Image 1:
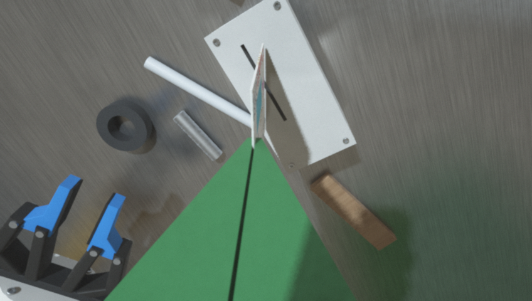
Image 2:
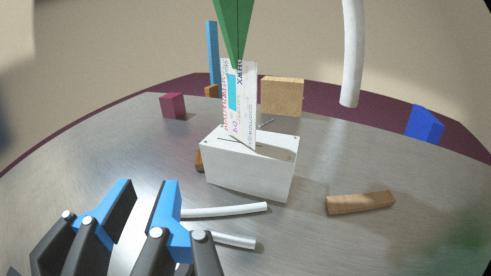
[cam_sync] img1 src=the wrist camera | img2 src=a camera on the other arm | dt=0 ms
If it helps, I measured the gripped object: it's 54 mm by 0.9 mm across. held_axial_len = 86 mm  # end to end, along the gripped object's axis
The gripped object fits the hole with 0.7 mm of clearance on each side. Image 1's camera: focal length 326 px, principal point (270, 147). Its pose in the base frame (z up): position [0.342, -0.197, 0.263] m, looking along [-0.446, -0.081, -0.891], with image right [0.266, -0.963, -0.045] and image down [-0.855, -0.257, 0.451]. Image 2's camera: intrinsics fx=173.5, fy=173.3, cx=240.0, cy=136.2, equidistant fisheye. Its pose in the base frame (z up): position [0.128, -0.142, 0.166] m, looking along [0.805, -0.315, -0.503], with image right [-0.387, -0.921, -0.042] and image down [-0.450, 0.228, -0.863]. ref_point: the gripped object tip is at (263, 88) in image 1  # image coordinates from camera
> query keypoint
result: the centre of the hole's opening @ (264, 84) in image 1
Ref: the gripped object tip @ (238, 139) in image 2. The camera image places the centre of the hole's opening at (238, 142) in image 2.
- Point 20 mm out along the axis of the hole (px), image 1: (262, 94)
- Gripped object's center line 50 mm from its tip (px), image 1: (259, 119)
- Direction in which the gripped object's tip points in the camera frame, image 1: [0.03, -0.47, 0.88]
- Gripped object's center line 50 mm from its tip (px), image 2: (237, 95)
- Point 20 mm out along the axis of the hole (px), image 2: (237, 126)
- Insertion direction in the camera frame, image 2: [0.04, 0.86, 0.50]
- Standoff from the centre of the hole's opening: 4.2 mm
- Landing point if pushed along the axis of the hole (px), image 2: (238, 142)
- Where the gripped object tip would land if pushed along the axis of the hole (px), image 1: (264, 86)

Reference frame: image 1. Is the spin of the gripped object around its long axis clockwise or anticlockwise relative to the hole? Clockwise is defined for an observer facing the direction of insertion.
Clockwise

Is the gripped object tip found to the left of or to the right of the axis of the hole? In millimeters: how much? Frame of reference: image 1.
Left, 0.2 mm

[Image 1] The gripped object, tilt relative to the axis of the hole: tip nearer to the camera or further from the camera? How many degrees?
Nearer, 1°

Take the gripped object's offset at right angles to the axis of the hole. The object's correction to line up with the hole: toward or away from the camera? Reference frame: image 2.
Away

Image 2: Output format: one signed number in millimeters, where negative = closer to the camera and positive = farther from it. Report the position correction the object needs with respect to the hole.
1.1
